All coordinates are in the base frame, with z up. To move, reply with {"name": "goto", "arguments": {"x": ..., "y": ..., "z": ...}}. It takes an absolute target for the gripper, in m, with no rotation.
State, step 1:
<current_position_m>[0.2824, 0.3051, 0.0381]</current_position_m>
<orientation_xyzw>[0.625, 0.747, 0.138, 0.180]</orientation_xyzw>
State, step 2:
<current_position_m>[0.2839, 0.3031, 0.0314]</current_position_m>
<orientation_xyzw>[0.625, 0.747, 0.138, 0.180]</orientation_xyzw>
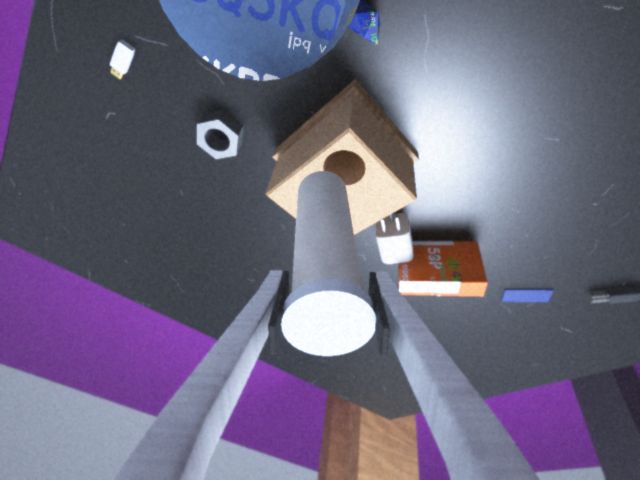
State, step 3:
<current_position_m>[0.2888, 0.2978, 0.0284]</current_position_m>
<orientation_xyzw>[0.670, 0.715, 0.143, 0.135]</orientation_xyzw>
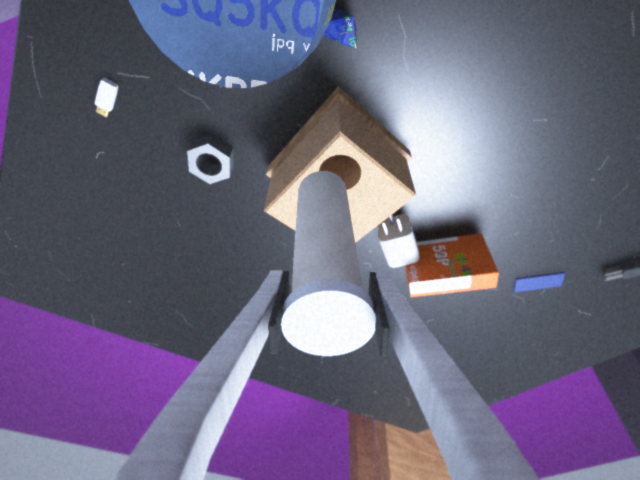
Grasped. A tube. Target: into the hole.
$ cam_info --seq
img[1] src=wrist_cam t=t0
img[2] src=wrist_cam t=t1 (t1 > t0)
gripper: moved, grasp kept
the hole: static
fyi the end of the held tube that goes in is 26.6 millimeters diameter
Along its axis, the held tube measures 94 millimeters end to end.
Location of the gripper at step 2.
[0.2839, 0.3031, 0.0314]

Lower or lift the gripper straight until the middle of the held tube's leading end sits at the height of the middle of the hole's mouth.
{"name": "goto", "arguments": {"x": 0.2888, "y": 0.2978, "z": -0.0138}}

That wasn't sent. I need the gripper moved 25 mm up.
{"name": "goto", "arguments": {"x": 0.2888, "y": 0.2978, "z": 0.0534}}
